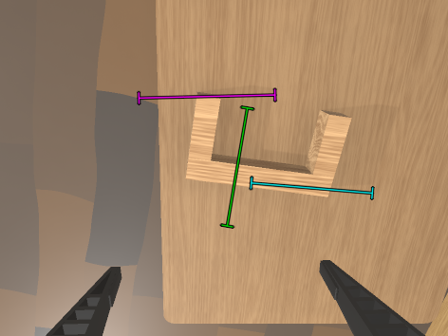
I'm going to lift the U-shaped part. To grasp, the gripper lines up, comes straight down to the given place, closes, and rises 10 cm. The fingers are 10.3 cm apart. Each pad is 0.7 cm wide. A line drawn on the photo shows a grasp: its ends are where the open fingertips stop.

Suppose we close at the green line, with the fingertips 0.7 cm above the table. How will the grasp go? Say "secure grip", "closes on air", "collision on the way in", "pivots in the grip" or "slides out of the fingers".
secure grip
